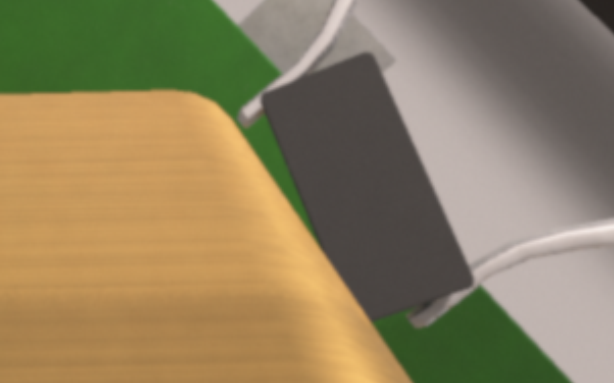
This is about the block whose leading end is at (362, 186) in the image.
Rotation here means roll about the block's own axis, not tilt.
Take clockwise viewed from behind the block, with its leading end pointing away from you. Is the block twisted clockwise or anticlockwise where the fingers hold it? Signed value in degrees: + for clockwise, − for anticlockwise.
-18.3

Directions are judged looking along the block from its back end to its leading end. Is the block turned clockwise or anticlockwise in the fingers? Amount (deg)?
anticlockwise, 18.3°

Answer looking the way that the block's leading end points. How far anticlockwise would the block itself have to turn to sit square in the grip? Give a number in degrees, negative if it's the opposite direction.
-18.3

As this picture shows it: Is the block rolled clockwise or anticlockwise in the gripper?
clockwise

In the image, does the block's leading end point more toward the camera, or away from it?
toward
